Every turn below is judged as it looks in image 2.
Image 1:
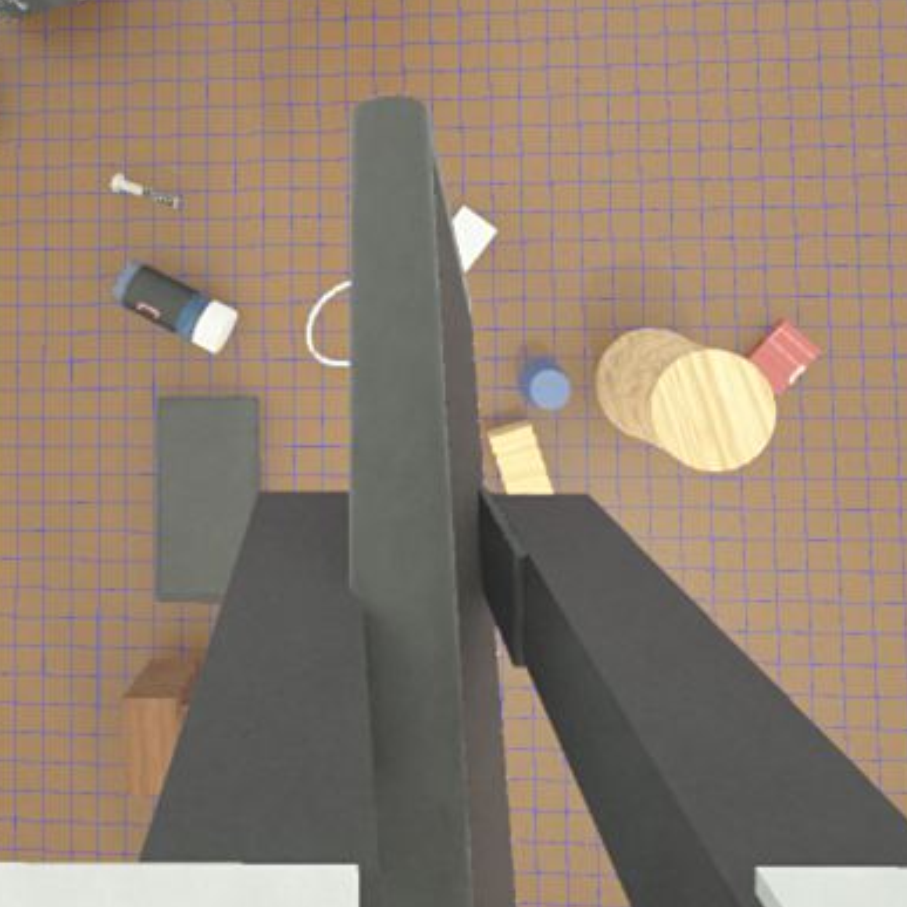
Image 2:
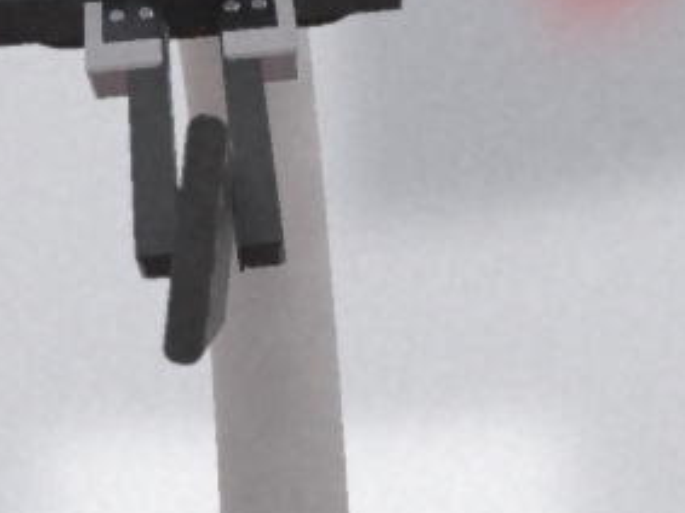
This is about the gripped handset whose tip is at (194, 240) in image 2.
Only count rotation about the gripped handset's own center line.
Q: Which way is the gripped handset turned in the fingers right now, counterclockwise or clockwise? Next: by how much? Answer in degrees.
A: 13 degrees clockwise

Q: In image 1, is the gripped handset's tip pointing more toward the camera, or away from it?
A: Away

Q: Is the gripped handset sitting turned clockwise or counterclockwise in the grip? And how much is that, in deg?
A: 13 degrees clockwise
